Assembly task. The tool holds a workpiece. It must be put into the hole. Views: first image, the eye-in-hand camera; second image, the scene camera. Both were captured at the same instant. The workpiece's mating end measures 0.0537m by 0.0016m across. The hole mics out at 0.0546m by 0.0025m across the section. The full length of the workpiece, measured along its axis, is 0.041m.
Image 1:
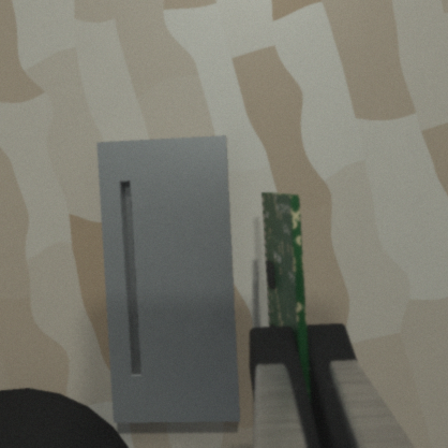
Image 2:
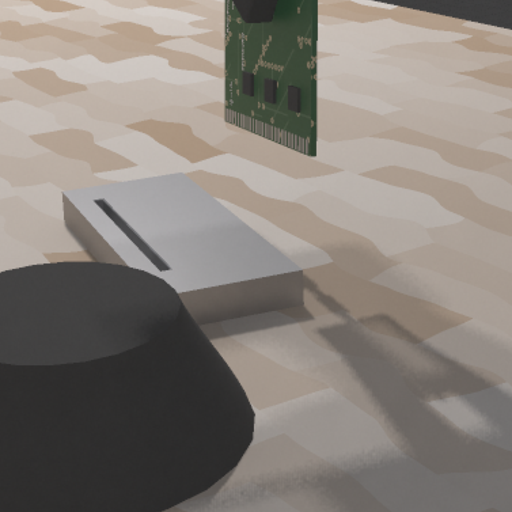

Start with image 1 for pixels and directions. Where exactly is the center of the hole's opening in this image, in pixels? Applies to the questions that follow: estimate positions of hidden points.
[130, 279]
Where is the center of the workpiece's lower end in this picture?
[270, 304]
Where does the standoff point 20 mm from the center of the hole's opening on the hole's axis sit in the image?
[115, 300]
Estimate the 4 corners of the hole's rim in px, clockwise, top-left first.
[120, 182], [129, 181], [140, 374], [131, 374]
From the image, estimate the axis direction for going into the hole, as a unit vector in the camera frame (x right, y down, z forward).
[0.08, -0.05, 1.00]
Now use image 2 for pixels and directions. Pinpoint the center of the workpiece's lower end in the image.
[267, 137]
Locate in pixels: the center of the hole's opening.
[129, 232]
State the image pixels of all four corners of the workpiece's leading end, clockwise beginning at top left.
[225, 122], [231, 121], [315, 156], [309, 156]
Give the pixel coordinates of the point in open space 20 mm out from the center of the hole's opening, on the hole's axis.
[125, 157]
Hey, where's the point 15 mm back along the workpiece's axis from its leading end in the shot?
[267, 80]
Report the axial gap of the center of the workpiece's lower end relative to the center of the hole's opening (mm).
19.9
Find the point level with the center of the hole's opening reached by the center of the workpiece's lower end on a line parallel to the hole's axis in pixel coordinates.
[269, 211]
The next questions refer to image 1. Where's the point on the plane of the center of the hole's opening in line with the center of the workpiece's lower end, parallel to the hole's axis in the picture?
[266, 282]
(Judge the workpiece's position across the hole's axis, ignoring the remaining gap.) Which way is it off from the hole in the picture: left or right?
Right
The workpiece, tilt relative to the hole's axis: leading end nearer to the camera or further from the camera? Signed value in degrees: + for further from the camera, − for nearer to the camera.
6.3
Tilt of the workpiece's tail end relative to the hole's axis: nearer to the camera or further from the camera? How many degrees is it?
6.3° nearer
